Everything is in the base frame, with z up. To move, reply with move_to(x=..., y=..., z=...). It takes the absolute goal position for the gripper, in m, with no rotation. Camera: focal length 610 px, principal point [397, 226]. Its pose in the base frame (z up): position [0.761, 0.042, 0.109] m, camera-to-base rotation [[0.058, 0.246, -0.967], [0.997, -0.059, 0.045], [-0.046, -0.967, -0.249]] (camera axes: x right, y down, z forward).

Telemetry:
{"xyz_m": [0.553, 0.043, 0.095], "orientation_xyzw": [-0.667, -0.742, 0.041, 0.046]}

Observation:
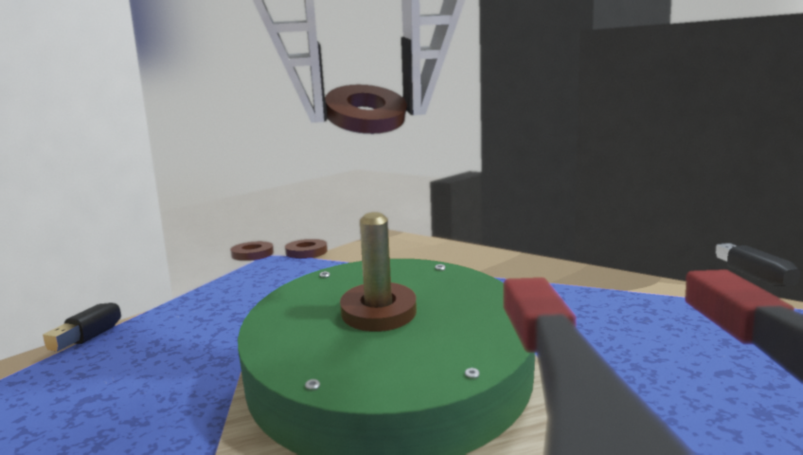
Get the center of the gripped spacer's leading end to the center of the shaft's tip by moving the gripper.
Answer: move_to(x=0.561, y=0.044, z=0.062)
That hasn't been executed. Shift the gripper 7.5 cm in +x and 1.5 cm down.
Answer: move_to(x=0.628, y=0.043, z=0.080)
